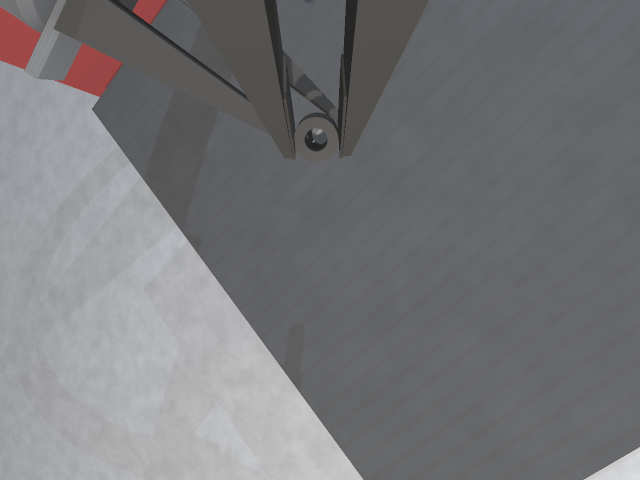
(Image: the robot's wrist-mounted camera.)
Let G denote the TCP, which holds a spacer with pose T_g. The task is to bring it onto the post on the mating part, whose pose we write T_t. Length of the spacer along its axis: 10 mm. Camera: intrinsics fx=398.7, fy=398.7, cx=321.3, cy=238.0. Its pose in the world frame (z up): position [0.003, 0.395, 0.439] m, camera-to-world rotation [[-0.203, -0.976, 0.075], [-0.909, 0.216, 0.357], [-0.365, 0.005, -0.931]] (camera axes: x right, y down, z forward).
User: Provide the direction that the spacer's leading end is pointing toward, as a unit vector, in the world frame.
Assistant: [0.51, 0.17, -0.85]
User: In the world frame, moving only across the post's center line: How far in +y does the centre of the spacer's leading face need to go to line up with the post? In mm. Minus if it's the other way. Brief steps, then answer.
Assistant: Move right ≈ 2.0 mm, along [-0.20, -0.91, -0.37]
Move down in the image ≈ 0.1 mm, along [-0.91, 0.31, -0.28]
y: 2.0 × -0.91 + 0.1 × 0.31 = -1.8 mm
So: -1.8
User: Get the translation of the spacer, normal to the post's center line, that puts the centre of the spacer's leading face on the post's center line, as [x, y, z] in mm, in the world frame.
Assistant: [-0.5, -1.7, -0.7]
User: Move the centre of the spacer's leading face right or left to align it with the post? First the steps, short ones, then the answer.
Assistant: Leading end at [317, 134], post at [322, 134]
Gap along the axis ≈ 1.6 mm
Pushed straight on, it lands at [317, 133]
Its miss has a component of 4.6 px left
Scale that way ≈ 2.37 px/mm
Offset = 4.6 / 2.37 = 1.9 mm
So: Right
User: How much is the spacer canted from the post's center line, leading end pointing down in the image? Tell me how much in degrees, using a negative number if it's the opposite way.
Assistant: -10
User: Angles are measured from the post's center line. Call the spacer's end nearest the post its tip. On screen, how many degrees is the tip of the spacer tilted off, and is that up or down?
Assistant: 10°, up
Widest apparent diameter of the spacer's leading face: 43 px
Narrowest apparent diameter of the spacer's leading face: 42 px
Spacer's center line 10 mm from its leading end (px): [316, 139]
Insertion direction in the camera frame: [0.00, -0.30, 0.95]
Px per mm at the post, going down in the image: 2.4
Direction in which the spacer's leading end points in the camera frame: [0.05, -0.46, 0.89]
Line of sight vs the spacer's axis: 13°
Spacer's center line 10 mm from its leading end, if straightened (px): [317, 135]
